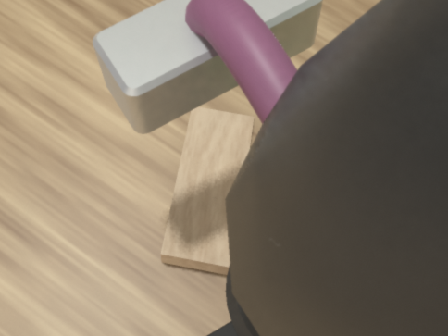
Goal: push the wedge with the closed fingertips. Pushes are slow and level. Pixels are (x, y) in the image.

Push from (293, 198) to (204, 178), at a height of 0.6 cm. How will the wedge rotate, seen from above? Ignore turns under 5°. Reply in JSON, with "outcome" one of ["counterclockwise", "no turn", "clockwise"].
{"outcome": "counterclockwise"}

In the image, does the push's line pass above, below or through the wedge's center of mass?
Above it
